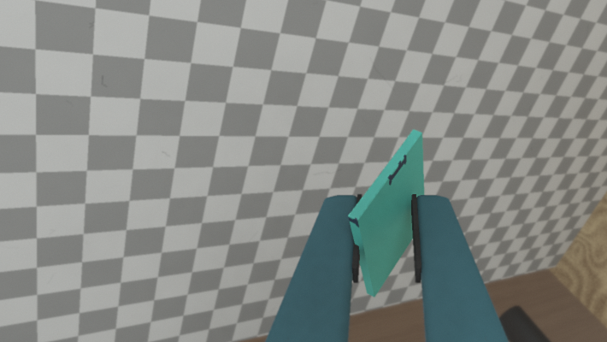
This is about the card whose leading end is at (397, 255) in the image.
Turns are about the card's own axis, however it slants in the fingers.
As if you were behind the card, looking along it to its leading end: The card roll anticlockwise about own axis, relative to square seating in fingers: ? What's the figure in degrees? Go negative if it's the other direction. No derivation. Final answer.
-31
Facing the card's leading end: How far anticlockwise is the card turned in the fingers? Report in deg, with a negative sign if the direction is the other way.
+31
